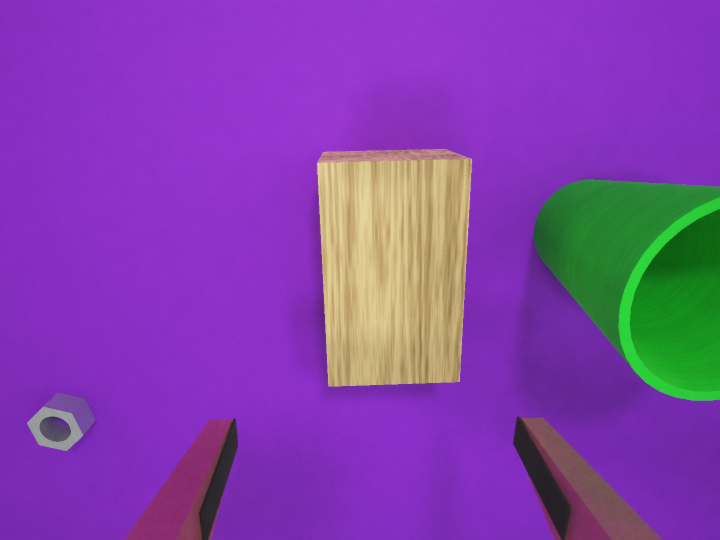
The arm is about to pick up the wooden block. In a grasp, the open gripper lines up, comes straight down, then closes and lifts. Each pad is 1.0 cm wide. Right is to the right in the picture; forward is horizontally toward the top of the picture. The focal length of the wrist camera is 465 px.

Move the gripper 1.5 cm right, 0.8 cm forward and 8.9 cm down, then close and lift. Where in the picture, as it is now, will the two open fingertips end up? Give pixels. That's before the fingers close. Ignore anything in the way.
(308, 295) and (483, 296)

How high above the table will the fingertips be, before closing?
2.0 cm

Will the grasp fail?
No

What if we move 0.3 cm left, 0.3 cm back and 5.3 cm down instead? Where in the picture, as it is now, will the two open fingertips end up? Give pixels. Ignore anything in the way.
(258, 355) and (463, 354)

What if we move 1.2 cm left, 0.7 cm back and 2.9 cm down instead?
(222, 396) and (452, 394)
